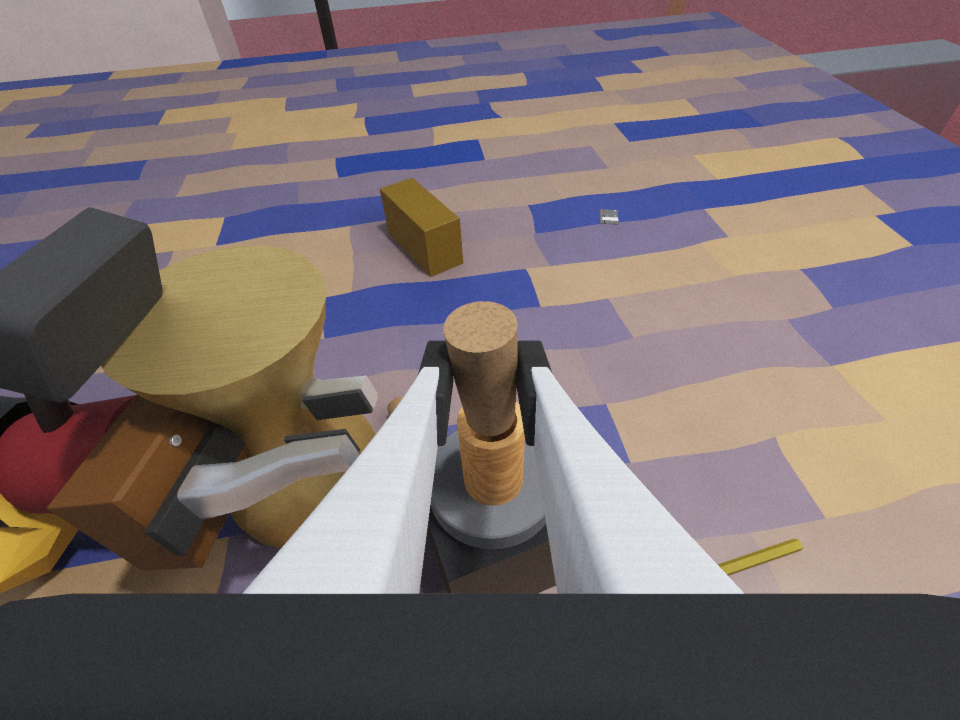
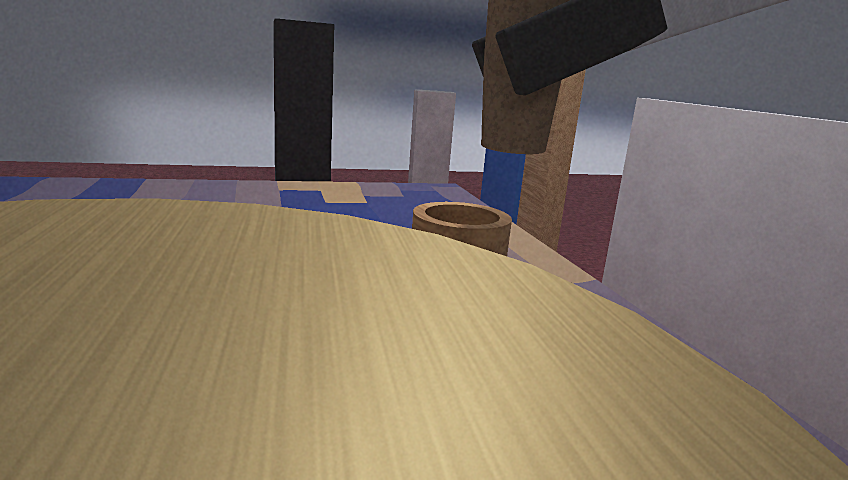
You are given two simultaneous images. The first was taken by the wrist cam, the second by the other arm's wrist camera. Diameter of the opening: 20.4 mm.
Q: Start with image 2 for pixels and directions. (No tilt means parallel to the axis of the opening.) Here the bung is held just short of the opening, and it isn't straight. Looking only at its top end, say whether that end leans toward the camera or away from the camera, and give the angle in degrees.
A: Toward the camera, 3°

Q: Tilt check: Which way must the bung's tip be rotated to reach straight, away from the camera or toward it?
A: The tip must be rotated 3° toward the camera.

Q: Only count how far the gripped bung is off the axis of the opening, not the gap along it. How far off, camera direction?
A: 2.7 mm too far from the camera.

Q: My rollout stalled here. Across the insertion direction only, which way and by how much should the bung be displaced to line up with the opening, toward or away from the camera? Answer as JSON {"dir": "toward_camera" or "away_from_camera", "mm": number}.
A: {"dir": "toward_camera", "mm": 2.7}

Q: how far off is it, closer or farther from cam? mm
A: farther, 2.7 mm

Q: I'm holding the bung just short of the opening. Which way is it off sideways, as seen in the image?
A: Right.

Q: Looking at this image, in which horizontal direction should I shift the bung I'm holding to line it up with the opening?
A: To the left.
